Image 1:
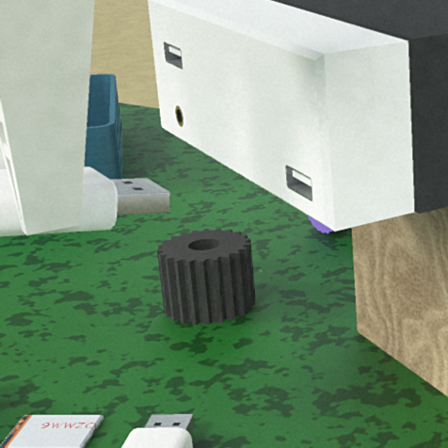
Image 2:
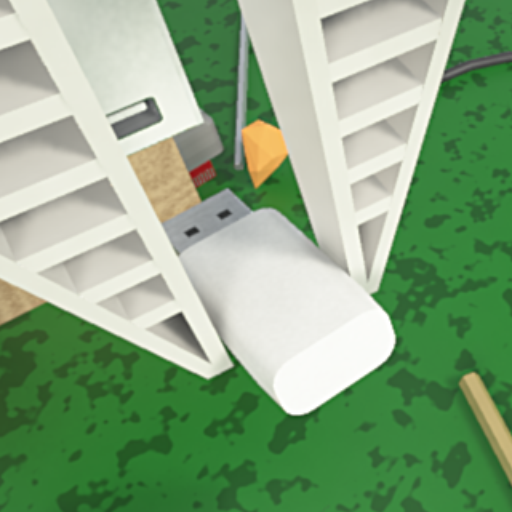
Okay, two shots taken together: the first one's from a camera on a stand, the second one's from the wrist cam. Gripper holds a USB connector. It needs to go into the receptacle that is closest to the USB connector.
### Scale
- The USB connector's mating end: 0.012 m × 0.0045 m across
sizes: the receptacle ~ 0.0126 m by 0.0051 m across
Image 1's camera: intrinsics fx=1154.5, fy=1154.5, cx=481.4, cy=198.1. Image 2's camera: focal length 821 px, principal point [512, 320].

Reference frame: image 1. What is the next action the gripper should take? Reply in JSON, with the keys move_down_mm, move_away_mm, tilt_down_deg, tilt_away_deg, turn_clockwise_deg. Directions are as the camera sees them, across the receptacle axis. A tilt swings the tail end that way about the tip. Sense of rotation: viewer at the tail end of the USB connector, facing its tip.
{"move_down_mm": 3.6, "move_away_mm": 1.5, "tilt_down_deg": 8, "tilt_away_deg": 6, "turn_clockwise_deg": 0}
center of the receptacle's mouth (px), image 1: [299, 182]
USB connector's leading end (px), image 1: [158, 195]
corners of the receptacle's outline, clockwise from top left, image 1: [286, 165], [311, 179], [312, 200], [287, 186]
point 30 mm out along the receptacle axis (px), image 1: [170, 210]
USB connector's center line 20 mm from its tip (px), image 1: [62, 199]
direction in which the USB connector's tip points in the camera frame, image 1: [0.78, -0.05, 0.63]
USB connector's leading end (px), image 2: [197, 217]
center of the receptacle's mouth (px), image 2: [123, 123]
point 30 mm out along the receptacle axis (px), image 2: [197, 226]
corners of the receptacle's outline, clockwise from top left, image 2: [81, 127], [152, 97], [162, 119], [93, 149]
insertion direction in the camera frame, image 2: [-0.61, -0.65, 0.46]
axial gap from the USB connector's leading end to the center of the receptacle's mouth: 32 mm
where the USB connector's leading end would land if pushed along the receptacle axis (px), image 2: [115, 105]
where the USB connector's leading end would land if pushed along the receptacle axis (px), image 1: [298, 166]
